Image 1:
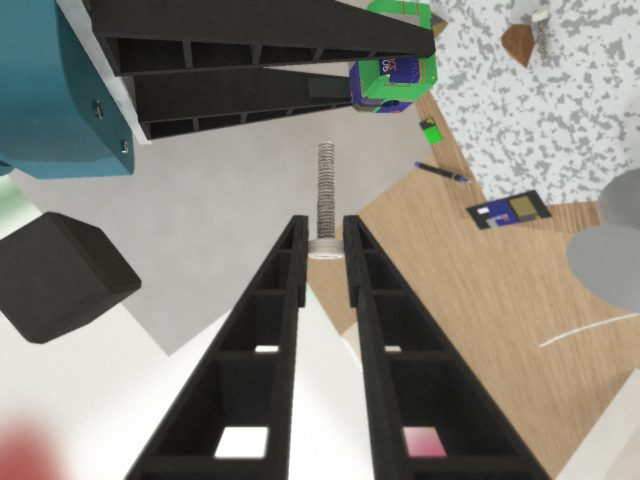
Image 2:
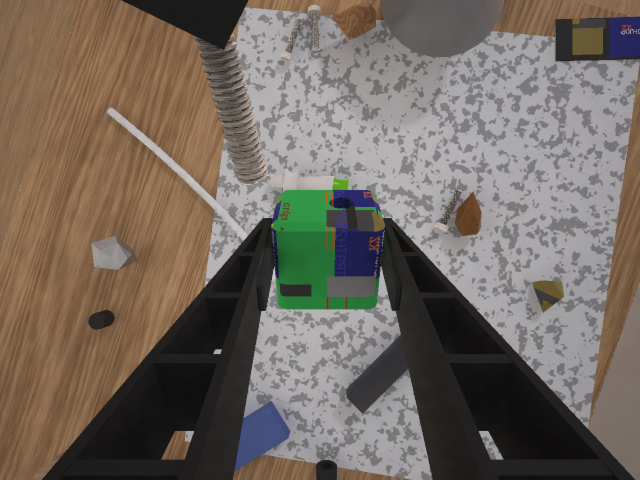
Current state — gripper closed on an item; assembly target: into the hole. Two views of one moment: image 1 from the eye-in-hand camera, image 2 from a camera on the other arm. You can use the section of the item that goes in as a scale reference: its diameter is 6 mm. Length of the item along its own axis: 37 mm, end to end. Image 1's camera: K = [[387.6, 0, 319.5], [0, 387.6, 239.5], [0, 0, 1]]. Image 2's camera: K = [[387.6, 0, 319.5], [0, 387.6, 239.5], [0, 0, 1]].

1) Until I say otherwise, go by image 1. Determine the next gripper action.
Swing the item's tail end 4° right and 10° away from the camera, pivoting on its tip. Shift the item 2.48 cm right and 3.12 cm away from the camera. Then push it straight in.
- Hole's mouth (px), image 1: [390, 103]
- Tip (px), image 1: [325, 145]
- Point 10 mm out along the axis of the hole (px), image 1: [393, 127]
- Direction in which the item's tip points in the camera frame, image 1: [0.00, -0.98, 0.21]
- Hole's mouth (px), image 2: [341, 203]
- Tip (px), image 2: [253, 176]
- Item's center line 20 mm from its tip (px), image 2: [221, 62]
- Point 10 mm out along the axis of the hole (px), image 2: [342, 170]
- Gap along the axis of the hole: 2.28 cm
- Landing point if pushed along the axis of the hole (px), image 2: [262, 275]
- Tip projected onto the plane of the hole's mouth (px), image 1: [319, 78]
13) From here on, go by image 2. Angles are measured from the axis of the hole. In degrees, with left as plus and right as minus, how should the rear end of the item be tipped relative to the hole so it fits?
-8°
